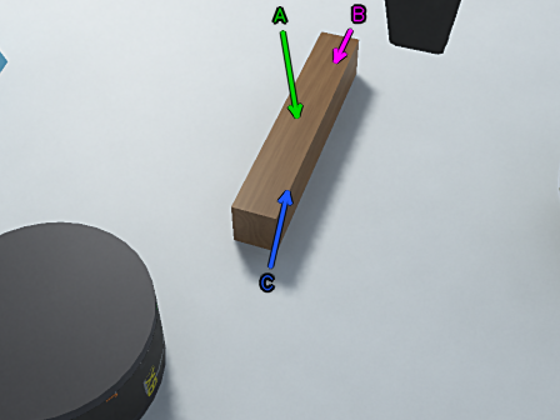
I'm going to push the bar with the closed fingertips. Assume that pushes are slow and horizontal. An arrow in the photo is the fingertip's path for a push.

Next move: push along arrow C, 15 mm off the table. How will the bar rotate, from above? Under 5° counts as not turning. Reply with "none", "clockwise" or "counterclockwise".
none
